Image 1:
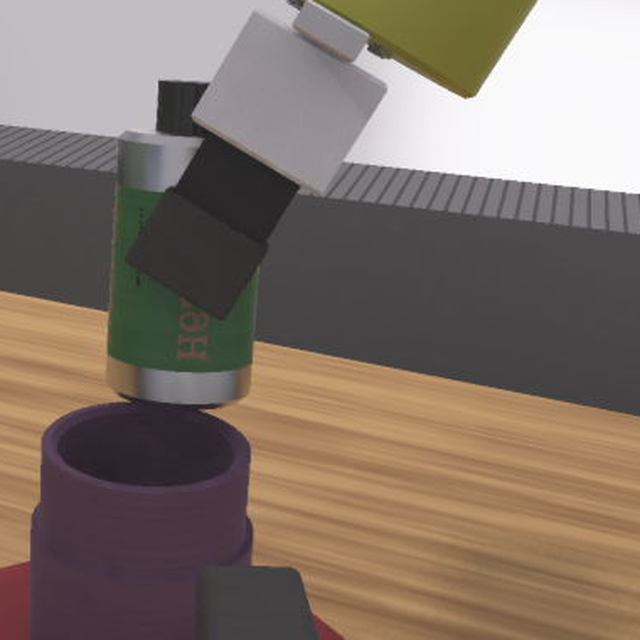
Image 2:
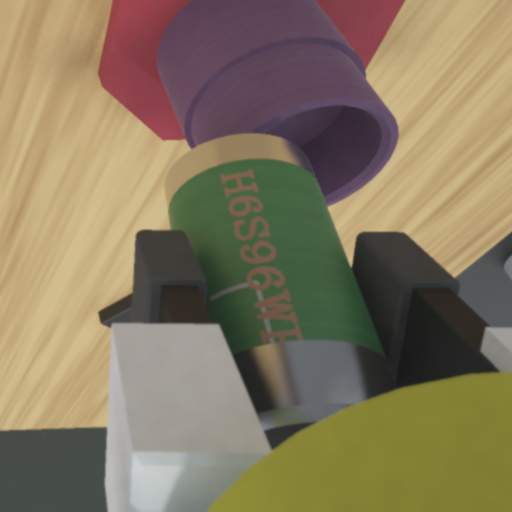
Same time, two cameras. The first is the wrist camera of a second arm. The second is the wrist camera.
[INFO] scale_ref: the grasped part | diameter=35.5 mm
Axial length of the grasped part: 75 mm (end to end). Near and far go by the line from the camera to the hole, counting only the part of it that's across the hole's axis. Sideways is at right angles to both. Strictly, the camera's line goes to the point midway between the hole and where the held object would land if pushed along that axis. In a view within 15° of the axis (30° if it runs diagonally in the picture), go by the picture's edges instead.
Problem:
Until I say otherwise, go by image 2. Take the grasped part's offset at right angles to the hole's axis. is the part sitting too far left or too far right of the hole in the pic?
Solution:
too far left
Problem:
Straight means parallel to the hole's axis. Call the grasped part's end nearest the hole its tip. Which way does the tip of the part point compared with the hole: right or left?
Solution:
Right
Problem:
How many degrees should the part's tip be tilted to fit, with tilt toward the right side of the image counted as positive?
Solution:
-7°
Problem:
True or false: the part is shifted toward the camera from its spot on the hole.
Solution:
True
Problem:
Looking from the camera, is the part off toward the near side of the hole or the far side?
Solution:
Near side
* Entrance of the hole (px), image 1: (146, 442)
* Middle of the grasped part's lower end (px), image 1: (177, 392)
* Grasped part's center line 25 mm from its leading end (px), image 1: (183, 292)
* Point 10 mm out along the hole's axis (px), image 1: (148, 402)
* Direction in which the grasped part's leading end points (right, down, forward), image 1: [-0.05, 0.98, 0.17]
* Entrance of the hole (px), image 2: (306, 165)
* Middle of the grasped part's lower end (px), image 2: (234, 175)
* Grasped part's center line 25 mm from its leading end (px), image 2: (258, 263)
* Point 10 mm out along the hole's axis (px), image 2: (323, 195)
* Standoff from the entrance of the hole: 4.0 mm
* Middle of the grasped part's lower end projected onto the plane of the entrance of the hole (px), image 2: (228, 163)
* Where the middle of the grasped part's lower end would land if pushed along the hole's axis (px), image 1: (176, 407)
